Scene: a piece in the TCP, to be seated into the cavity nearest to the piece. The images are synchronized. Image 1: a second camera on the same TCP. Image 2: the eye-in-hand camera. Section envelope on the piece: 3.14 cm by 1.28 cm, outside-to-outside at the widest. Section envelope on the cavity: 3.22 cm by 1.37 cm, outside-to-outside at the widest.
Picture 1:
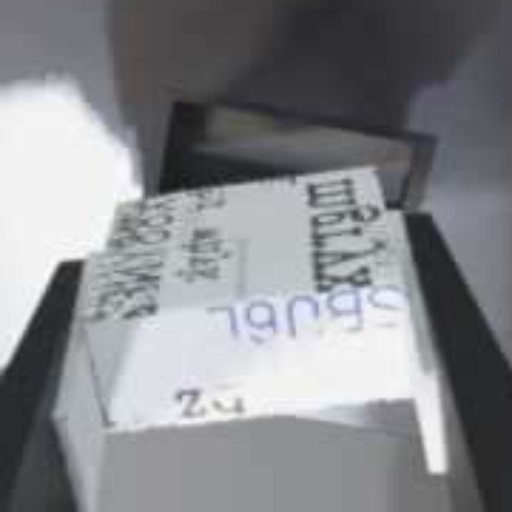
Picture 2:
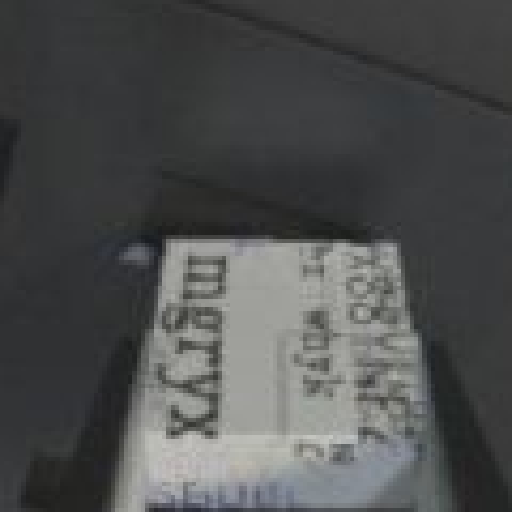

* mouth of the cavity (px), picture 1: x=286, y=175
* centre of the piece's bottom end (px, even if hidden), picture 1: x=252, y=232
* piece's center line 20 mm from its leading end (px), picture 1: x=251, y=295
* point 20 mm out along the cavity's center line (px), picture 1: x=289, y=228
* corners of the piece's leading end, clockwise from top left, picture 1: x=121, y=202, x=370, y=169, x=381, y=261, x=138, y=292
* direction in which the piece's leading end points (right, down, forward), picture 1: [0.01, -0.38, 0.92]
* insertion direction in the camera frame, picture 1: [0.01, -0.38, 0.92]
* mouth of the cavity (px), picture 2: x=248, y=246
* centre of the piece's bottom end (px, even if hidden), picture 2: x=280, y=277
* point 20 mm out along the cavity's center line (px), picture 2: x=245, y=334
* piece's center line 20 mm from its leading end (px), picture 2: x=281, y=376
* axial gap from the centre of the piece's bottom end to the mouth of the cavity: 11.1 mm
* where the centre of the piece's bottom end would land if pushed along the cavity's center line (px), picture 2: x=280, y=231
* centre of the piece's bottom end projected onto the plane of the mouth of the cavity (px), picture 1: x=253, y=202
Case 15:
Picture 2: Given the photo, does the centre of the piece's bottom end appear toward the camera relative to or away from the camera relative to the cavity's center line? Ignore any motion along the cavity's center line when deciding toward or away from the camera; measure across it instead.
toward
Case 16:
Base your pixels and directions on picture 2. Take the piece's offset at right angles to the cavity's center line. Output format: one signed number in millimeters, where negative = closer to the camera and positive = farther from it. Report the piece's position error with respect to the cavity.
-3.0
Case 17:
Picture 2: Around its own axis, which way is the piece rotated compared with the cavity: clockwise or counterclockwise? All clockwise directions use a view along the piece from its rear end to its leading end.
counterclockwise
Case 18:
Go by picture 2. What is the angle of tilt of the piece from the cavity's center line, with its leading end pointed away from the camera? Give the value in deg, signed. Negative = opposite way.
0
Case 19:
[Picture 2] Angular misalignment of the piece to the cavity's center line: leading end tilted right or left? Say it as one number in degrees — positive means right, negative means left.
0
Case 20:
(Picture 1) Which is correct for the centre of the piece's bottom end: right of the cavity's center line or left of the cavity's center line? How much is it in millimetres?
4.4 mm left
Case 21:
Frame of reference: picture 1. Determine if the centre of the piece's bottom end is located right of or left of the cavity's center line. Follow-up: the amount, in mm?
4.4 mm left
